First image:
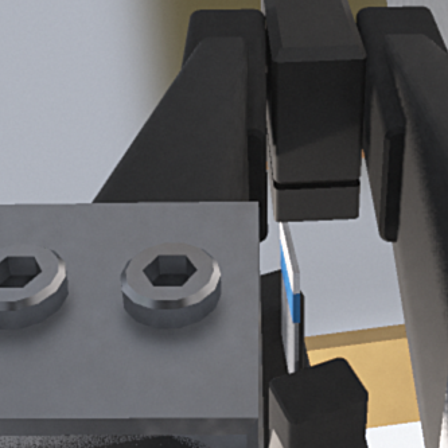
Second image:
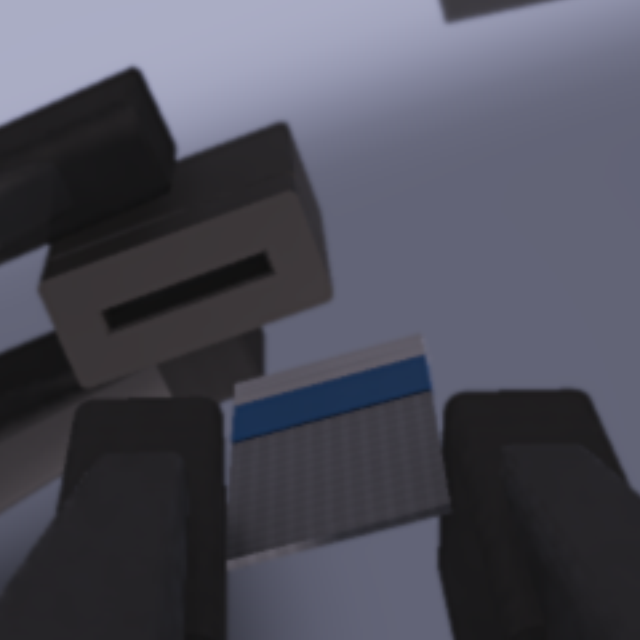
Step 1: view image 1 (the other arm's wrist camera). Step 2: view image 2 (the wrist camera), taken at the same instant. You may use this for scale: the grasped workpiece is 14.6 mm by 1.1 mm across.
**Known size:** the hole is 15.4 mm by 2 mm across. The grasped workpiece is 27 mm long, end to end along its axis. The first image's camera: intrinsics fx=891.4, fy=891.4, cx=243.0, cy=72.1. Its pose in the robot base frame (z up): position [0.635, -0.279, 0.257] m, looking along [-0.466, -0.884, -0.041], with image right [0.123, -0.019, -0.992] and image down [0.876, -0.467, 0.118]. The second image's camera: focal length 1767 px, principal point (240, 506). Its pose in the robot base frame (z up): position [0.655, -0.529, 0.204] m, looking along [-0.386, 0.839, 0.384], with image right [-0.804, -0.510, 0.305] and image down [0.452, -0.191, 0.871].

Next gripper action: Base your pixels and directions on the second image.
Roll the grasped workpiece 3 deg counterclockwise, as seen from its tail end. Move the grasped workpiece 11.5 mm left and 2.4 mm away from the camera. Then slide it straight in.

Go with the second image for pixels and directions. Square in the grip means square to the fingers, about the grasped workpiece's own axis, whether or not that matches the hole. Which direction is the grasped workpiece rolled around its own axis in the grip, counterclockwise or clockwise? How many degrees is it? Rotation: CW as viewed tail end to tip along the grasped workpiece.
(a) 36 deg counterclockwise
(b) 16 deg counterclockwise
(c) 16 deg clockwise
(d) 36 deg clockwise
b

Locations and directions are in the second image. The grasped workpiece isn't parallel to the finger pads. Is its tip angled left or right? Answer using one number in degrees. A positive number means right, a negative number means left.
2
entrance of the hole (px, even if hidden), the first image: (307, 165)
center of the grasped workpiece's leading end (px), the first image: (289, 244)
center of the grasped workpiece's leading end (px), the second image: (329, 365)
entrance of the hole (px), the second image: (185, 292)
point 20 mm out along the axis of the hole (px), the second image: (180, 382)
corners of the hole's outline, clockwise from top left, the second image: (100, 311), (264, 252), (271, 272), (109, 331)
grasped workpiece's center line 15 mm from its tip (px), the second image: (333, 453)
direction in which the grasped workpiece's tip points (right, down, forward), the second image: [0.03, -0.47, 0.88]
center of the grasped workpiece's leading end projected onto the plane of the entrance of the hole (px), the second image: (315, 261)
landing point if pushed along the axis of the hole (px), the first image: (289, 121)

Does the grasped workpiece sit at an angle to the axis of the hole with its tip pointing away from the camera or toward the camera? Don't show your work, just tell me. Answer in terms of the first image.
away

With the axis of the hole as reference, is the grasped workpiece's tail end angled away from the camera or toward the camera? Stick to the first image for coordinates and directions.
toward

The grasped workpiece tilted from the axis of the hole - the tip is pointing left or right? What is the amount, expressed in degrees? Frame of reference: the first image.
0 deg

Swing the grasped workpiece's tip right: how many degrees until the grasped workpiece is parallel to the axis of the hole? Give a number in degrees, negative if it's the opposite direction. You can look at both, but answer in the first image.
0

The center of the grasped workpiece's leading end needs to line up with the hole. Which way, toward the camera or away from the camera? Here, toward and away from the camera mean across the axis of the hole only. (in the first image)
toward

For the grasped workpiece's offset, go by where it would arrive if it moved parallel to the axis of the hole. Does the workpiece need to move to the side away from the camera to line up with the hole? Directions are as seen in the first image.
No
